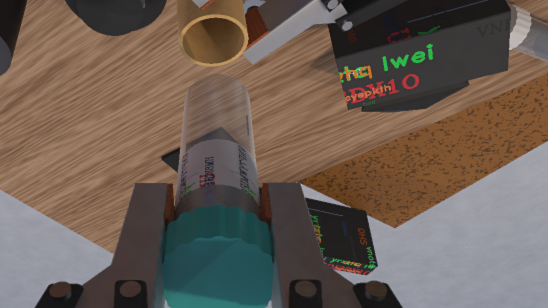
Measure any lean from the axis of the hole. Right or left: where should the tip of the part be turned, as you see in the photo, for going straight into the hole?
left

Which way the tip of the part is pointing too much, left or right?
It points too much to the right.

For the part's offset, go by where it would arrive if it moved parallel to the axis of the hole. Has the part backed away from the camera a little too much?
Yes

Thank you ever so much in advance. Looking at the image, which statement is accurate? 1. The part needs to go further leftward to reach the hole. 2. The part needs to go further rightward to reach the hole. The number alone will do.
2

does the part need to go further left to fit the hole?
no

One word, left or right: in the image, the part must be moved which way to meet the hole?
right

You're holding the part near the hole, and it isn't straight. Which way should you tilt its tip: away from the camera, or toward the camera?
toward
